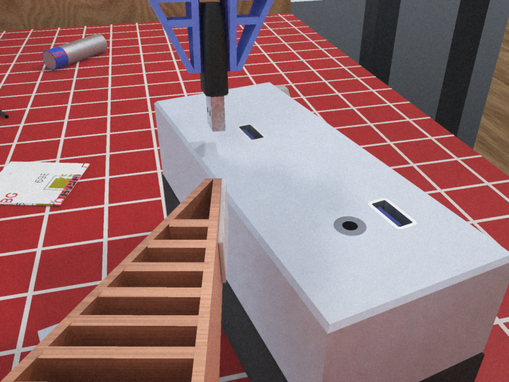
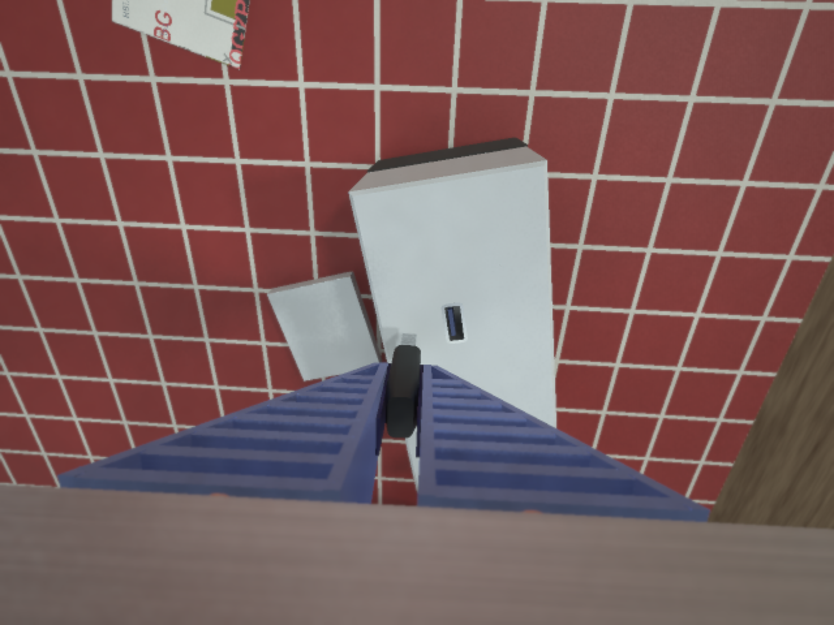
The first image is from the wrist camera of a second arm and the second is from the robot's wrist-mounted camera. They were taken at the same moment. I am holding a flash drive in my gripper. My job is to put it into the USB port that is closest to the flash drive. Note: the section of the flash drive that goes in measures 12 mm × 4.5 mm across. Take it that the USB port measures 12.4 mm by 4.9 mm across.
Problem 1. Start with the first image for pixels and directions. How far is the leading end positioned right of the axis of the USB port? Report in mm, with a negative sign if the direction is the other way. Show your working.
Leading end at [216, 126], USB port at [250, 132]
Gap along the axis ≈ 6.9 mm
Pushed straight in, it lands at [217, 144]
Its miss has a component of 34.1 px left
Scale that way ≈ 2.76 px/mm
Offset = 34.1 / 2.76 = 12.4 mm
=> -12.4
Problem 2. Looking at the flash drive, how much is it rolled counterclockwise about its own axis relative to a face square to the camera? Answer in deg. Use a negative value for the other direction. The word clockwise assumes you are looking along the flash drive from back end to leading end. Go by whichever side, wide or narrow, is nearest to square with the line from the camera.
9
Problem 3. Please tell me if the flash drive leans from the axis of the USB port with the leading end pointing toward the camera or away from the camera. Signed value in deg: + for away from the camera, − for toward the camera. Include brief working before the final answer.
If it were straight, the flash drive would be seen about 65° from end-on
It's seen about 74° from end-on
Its back end leans 74 - 65 = 9° away from the camera, so its leading end points toward the camera
=> -9
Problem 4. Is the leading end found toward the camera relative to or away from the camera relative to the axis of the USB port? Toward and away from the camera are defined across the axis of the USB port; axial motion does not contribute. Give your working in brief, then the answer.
The first image: leading end at [216, 126], USB port at [250, 132]
The second image: leading end at [409, 351], USB port at [454, 323]
Let g be the gap along the axis, d the offset away from the first image's camera, and s the offset to the right in the first image
s ≈ -12.4 mm
In the first image it looks 1.8 mm out along the axis: 0.9 g + 0.43 d + 0.02 s = 1.8
In the second image it looks 8.4 mm out along the axis: 0.47 g - 0.85 d + 0.25 s = 8.4
Solving: g = 6.9 mm, d = -9.7 mm
=> toward
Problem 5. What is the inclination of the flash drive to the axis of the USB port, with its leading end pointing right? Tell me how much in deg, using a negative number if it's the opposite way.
0
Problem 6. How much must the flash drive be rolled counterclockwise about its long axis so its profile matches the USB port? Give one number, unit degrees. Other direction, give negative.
11
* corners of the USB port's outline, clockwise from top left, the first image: [238, 126], [250, 124], [264, 137], [251, 140]
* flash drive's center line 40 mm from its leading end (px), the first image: [209, 2]
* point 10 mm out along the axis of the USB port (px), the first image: [250, 106]
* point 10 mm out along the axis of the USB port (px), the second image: [455, 339]
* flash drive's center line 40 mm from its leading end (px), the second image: [400, 417]
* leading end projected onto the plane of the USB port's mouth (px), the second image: [410, 340]
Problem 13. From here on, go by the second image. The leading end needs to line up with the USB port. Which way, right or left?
right
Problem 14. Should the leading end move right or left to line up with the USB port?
right
